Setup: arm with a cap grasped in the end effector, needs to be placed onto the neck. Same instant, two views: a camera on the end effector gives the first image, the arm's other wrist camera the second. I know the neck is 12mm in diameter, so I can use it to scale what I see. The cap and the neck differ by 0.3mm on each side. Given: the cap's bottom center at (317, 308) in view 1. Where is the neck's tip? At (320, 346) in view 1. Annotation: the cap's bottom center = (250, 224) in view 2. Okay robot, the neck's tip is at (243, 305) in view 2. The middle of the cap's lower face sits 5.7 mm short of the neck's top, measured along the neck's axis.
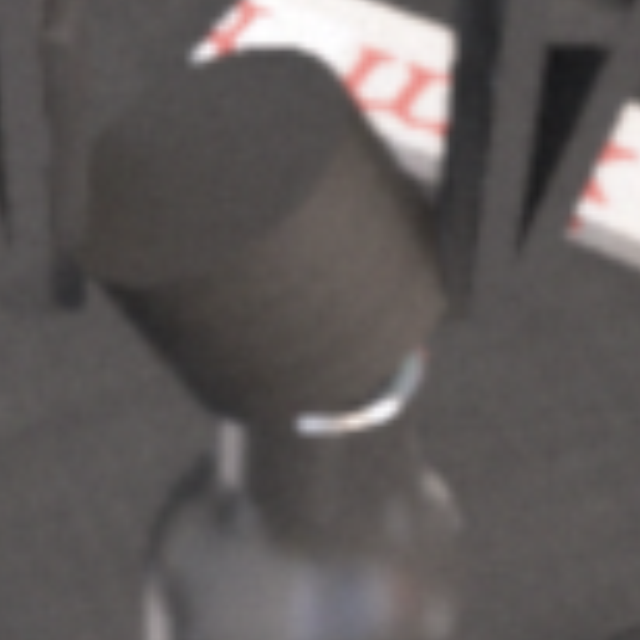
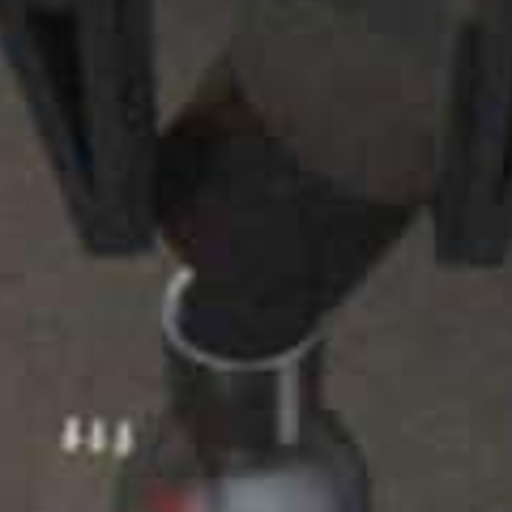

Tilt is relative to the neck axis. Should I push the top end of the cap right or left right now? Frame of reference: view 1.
Right
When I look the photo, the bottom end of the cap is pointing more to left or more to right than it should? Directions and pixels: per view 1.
right
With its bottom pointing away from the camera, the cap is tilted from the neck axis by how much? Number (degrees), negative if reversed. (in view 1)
0
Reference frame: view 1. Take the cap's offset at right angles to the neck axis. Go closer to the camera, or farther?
Farther.
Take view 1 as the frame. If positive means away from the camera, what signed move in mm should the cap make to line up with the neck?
+2.2 mm
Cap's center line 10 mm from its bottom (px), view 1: (231, 195)
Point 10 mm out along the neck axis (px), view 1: (327, 228)
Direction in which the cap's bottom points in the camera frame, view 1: [0.48, 0.44, 0.76]
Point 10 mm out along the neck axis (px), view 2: (244, 199)
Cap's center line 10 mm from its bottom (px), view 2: (323, 130)
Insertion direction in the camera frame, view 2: [-0.02, 0.54, 0.84]
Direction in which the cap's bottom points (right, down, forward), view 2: [-0.50, 0.44, 0.74]
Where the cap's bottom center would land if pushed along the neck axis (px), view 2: (250, 284)
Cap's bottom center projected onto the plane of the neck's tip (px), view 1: (313, 374)
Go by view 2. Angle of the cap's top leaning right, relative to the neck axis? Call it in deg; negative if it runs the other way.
29
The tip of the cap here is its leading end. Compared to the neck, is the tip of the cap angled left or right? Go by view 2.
Left.
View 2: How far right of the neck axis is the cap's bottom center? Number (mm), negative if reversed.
0.5
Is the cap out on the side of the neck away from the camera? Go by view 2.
Yes
